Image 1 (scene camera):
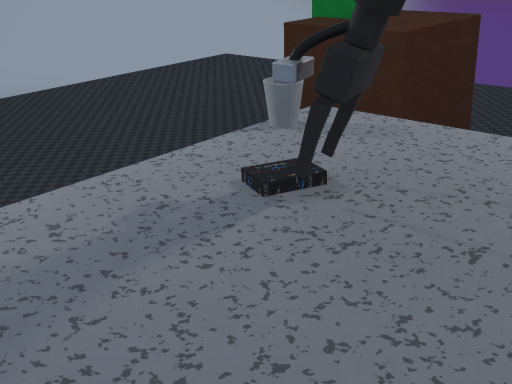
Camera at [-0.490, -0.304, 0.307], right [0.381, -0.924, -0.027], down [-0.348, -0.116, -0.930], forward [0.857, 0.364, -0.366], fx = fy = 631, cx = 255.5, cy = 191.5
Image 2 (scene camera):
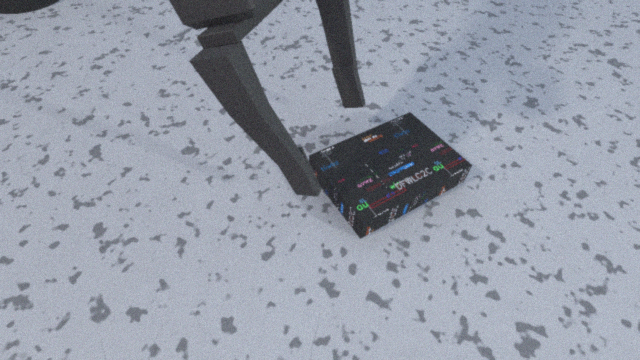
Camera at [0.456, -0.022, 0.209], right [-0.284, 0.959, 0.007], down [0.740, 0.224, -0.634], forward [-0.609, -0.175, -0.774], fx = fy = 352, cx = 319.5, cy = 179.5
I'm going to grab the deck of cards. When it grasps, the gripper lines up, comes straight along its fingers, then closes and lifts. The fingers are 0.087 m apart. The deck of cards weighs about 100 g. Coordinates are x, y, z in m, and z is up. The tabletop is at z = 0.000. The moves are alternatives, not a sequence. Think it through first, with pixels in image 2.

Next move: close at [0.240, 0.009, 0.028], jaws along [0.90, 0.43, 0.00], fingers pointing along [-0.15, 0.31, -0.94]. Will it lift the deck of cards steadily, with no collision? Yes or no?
Open fingertips: [420, 93] and [463, 172]
Their height above the table: 0.028 m
Way in: clear.
Between the pads: nothing. They close 0.007 m short of it.
Answer: No

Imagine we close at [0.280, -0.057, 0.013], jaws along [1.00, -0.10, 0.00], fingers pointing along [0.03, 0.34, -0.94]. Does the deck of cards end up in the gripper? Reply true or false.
Open fingertips: [318, 205] and [358, 125]
Their height above the table: 0.013 m
Way in: clear.
The fingers overlap it by 0.010 m from their tips.
They meet a corner or a slope.
That's too steep for friction to hold.
Answer: false

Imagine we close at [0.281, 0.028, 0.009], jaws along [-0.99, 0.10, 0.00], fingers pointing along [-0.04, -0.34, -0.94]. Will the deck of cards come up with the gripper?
Open fingertips: [443, 240] and [463, 151]
Their height above the table: 0.009 m
Way in: clear.
The fingers overlap it by 0.012 m from their tips.
They meet a corner or a slope.
That's too steep for friction to hold.
Answer: No

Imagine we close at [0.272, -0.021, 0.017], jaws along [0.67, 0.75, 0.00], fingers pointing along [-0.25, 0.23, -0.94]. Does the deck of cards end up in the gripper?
Open fingertips: [356, 126] and [431, 200]
Their height above the table: 0.017 m
Way in: clear.
The fingers overlap it by 0.006 m from their tips.
Width at the pads: 0.068 m
Once gripped, the pads press on it head-on.
Weight: about 100 g
Center of mass: [387, 168]
The pads can hold that.
Answer: Yes

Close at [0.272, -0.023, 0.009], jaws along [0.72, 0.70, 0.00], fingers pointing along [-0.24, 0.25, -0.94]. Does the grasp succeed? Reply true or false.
Open fingertips: [356, 132] and [422, 209]
Their height above the table: 0.009 m
Way in: clear.
The fingers overlap it by 0.014 m from their tips.
Width at the pads: 0.069 m
Once gripped, the pads press on it head-on.
Weight: about 100 g
Center of mass: [387, 168]
The pads can hold that.
Answer: true

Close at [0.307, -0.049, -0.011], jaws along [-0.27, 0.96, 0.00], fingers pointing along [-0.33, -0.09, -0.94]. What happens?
Open fingertips: [282, 209] and [397, 211]
Their height above the table: -0.011 m
Way in: a finger hits the deck of cards at [408, 199].
Answer: A finger hits the deck of cards on the way in.

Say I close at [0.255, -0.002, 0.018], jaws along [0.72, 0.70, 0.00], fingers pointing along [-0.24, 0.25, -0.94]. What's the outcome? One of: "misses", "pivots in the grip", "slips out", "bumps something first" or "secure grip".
Open fingertips: [386, 115] and [458, 189]
Their height above the table: 0.018 m
Way in: clear.
The fingers overlap it by 0.004 m from their tips.
Width at the pads: 0.068 m
Once gripped, the pads press on it about 5° from head-on.
Weight: about 100 g
Center of mass: [387, 168]
The pads can hold that.
Answer: secure grip
